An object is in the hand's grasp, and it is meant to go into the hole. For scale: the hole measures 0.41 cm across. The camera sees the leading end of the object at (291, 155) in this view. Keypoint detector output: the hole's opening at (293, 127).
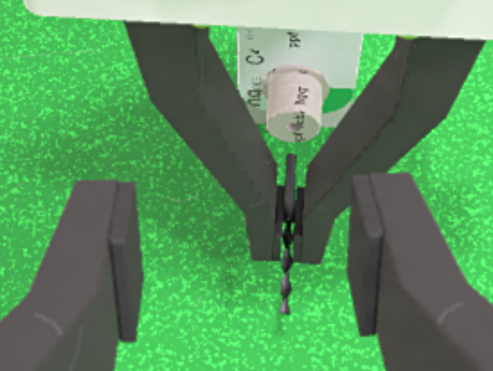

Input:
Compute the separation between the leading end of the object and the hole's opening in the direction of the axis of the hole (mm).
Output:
6.3 mm
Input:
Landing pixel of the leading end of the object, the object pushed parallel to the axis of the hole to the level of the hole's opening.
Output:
(292, 136)
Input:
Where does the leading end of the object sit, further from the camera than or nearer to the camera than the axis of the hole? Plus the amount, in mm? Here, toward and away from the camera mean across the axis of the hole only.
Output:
further, 4.6 mm
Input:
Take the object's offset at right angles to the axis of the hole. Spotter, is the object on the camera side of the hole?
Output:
No
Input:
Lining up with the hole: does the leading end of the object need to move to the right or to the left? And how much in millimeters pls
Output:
right, 0.2 mm
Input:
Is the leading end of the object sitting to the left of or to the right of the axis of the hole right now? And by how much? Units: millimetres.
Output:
left, 0.2 mm
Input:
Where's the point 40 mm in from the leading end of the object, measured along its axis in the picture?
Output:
(286, 280)
